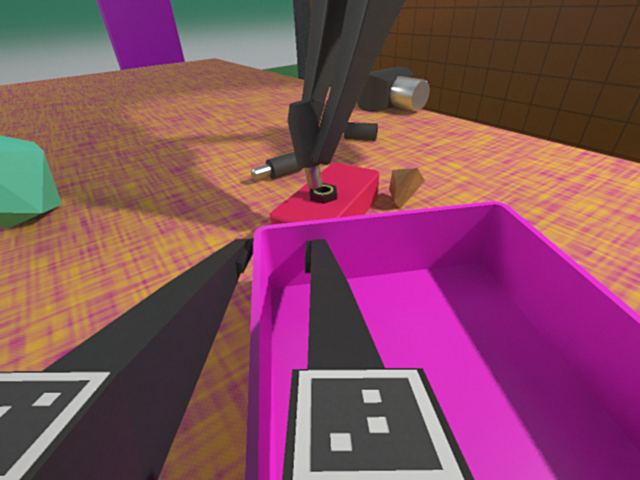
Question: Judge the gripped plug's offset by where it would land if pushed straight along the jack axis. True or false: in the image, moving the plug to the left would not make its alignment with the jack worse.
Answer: False
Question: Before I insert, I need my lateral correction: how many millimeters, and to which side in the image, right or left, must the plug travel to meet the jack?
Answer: 4 mm, right
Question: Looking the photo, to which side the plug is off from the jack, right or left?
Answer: Left
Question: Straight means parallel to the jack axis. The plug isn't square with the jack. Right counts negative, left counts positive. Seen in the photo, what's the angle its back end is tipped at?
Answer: 8°
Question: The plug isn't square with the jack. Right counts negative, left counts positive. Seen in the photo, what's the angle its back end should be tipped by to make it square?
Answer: -8°
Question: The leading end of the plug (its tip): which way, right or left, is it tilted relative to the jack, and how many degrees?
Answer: Right, 8°
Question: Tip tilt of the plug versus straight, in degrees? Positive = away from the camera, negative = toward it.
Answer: -5°
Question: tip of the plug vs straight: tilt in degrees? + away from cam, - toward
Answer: -5°
